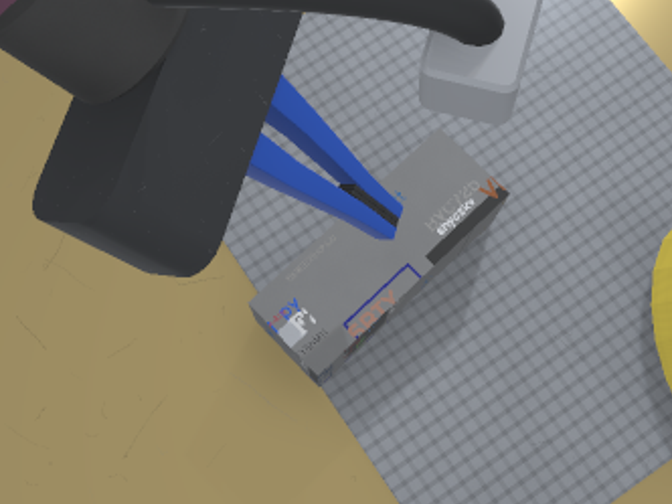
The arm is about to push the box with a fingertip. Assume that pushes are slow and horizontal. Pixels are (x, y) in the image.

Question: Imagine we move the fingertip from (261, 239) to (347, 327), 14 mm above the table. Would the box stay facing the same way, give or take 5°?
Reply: No
